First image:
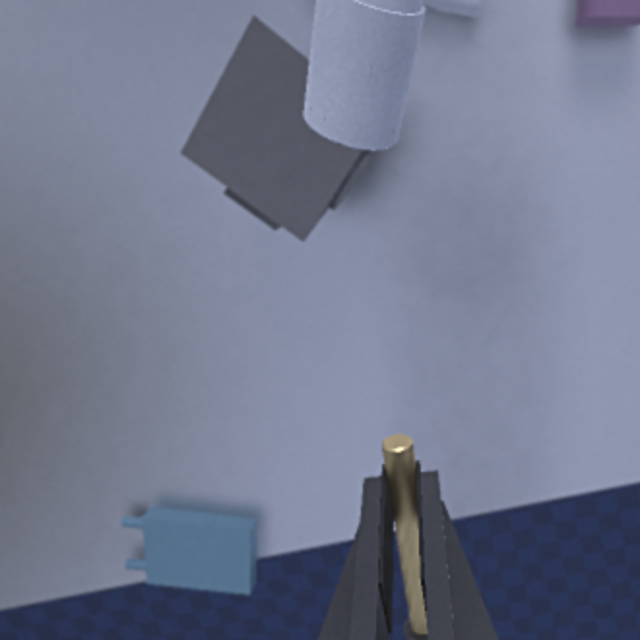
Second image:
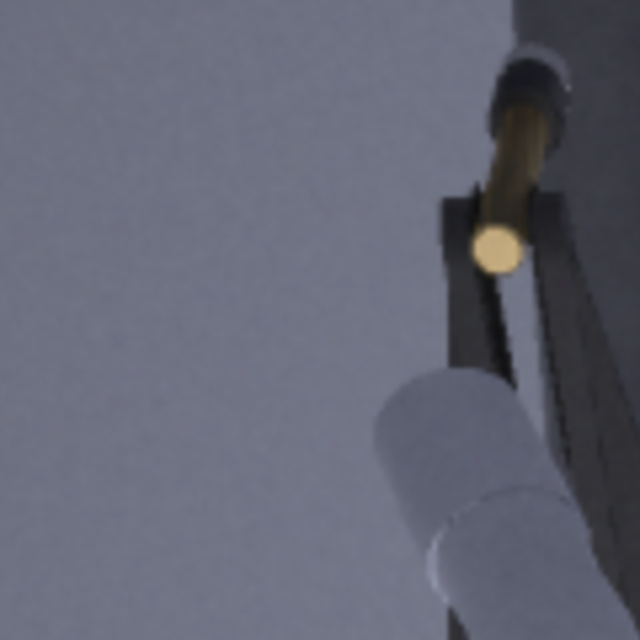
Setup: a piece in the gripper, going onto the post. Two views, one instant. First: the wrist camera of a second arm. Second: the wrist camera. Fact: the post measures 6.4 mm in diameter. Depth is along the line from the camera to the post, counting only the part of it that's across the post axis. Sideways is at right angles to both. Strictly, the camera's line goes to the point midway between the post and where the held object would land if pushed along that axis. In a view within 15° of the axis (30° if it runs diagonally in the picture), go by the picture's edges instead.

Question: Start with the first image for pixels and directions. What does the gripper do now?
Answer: Swing the piece's tail end 18° to the left and 17° away from the viewer, pivoting on its leading end. Move the piece 1.9 mm toward the viewer. Then slide it straight on.
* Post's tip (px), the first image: x=396, y=441
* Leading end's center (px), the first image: x=351, y=127
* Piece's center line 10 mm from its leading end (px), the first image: x=362, y=60
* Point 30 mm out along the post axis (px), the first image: x=375, y=299
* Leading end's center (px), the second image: x=449, y=431
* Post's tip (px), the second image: x=497, y=251
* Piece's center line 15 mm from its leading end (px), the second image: x=497, y=527
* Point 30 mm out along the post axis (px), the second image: x=476, y=343
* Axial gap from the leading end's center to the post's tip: 57.6 mm
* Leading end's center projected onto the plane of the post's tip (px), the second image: x=494, y=235
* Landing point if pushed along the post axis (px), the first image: x=397, y=436

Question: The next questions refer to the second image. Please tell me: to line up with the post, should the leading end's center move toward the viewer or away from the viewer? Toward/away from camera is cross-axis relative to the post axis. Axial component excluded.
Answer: Away

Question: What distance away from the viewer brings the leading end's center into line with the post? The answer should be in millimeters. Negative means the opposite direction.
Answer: +1.7
